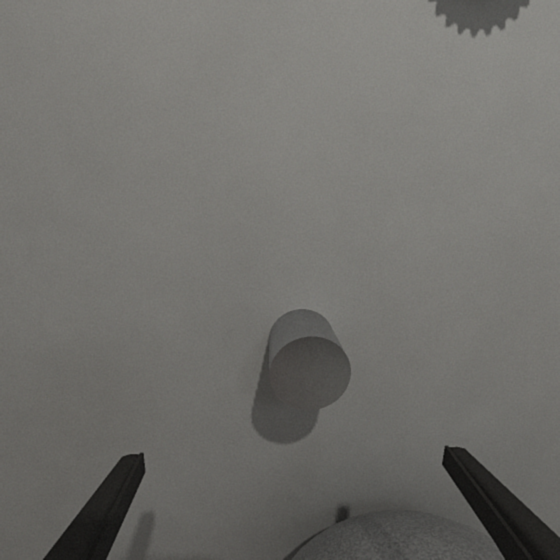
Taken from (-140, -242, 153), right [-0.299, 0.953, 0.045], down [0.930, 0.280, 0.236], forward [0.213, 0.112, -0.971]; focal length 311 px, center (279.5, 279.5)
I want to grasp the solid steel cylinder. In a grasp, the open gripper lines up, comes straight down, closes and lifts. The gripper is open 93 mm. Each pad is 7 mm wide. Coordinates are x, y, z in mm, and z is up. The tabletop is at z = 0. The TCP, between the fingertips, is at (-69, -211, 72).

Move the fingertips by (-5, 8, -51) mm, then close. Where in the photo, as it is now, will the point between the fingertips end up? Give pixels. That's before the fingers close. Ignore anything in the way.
(306, 368)

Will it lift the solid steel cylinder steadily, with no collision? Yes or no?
Yes
